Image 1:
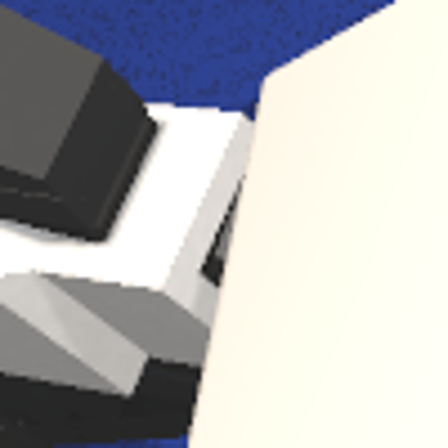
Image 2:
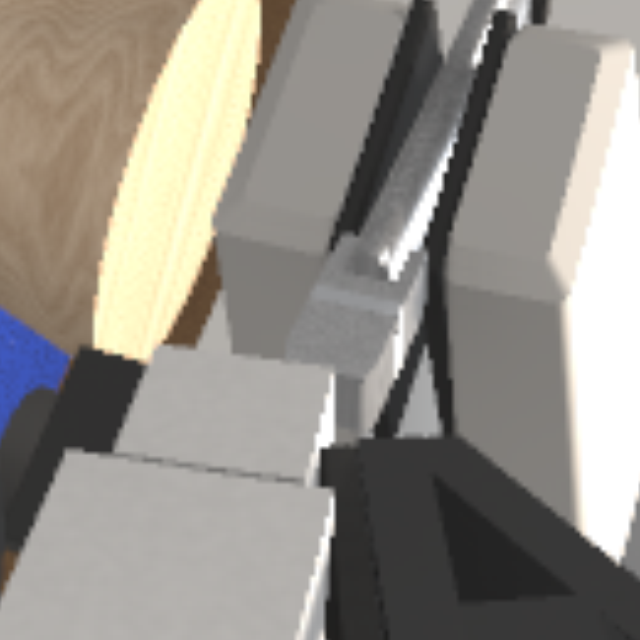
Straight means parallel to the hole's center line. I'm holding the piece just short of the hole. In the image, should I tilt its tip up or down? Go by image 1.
Up
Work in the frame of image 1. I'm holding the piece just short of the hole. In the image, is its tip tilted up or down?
Down
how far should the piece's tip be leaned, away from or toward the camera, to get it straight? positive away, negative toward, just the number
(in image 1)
-7°
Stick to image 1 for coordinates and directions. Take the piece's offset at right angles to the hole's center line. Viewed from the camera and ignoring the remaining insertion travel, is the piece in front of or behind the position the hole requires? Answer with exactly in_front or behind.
in_front
